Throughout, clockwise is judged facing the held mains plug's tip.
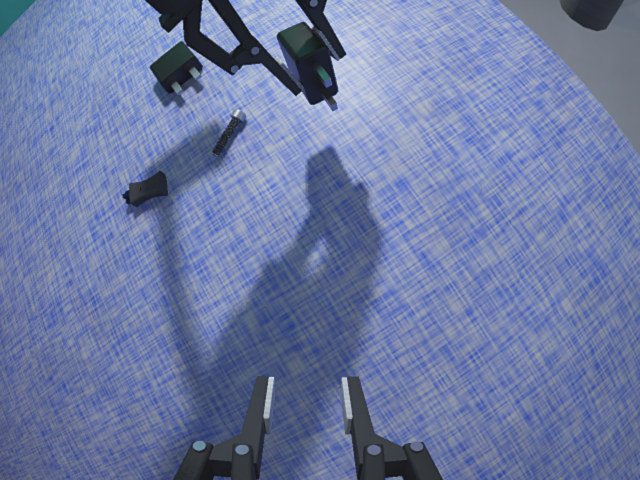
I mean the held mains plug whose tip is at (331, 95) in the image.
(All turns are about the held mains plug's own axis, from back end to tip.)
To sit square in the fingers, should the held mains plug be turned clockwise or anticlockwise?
Anticlockwise

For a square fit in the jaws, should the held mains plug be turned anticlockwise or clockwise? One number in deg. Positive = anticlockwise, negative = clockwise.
14
